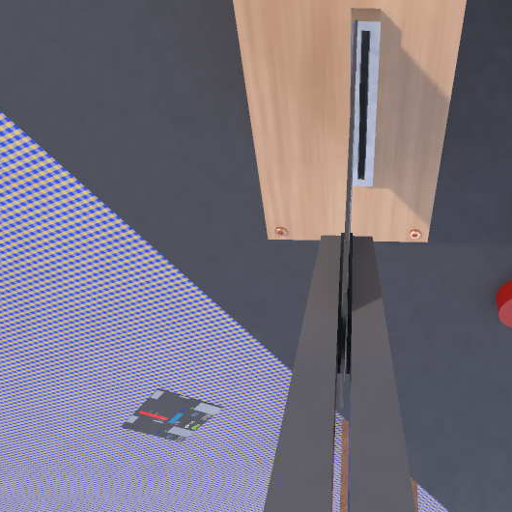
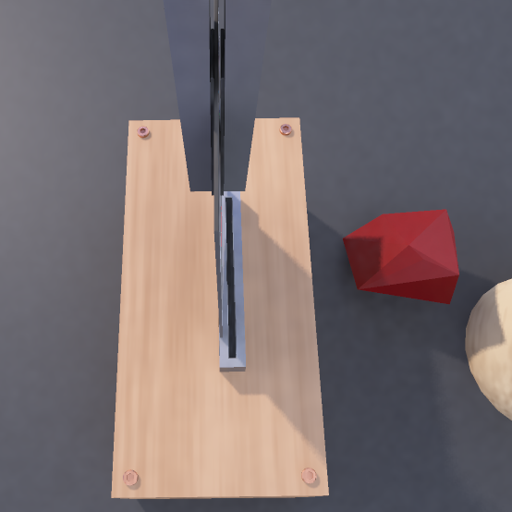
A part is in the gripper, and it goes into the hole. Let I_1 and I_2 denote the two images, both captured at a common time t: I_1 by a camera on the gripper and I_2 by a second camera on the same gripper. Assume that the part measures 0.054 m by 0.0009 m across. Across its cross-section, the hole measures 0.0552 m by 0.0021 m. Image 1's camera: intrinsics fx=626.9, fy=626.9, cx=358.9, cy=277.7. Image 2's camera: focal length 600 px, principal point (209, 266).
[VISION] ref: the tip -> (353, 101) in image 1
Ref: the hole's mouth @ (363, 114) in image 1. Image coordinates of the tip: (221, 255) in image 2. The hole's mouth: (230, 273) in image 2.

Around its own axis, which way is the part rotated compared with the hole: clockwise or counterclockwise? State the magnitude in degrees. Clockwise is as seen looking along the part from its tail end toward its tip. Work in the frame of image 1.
Clockwise, 1 deg

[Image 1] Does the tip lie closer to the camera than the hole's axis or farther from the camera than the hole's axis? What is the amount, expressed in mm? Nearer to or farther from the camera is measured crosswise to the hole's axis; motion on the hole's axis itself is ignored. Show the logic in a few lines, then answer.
Image 1: tip at (353, 101), hole at (363, 114)
Image 2: tip at (221, 255), hole at (230, 273)
Let g be the gap along the axis, d the offset away from image 1's camera, and s the offset to the right in image 1
s ≈ -2.9 mm
In image 1 it looks -3.6 mm out along the axis: 0.62 g + 0.79 d + 0.01 s = -3.6
In image 2 it looks 5.5 mm out along the axis: 0.36 g - 0.93 d + 0.07 s = 5.5
Solving: g = 1.4 mm, d = -5.6 mm
=> Closer, 5.6 mm

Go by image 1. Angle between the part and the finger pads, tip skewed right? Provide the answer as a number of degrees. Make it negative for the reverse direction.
1

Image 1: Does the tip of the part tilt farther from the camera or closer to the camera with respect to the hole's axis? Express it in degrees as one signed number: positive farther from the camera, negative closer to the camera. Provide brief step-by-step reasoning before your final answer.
Tip at (353, 101)
50 mm back along its center line: (348, 232)
If it were straight, that would be at (351, 226)
The difference has a component of 5.7 px farther from the camera
At about 2.66 px/mm, that's 5.7 / 2.66 = 2.1 mm
Its tail end leans asin(2.1 / 50) = 2° that way, so its tip points closer to the camera
=> -2

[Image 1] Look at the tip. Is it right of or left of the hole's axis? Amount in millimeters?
Left, 2.9 mm

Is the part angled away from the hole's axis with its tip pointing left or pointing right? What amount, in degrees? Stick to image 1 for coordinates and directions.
Right, 1 deg
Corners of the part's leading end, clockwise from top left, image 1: (354, 24), (357, 24), (353, 163), (350, 163)
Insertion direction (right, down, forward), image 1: [0.01, -0.80, 0.61]
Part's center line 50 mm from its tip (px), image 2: (218, 185)
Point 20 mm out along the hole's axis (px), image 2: (231, 248)
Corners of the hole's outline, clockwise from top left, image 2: (225, 197), (231, 197), (235, 356), (229, 356)
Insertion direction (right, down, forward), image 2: [0.01, 0.37, 0.93]
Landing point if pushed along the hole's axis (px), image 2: (221, 257)
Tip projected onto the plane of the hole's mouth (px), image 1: (353, 98)

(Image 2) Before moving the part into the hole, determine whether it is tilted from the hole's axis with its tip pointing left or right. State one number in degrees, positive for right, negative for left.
1

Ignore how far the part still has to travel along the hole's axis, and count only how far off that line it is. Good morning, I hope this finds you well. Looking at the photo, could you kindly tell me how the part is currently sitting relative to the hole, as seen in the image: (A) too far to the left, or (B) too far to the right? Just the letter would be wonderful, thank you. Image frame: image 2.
A

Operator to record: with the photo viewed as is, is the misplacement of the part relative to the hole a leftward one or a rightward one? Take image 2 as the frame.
Leftward

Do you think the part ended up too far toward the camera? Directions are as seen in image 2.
No
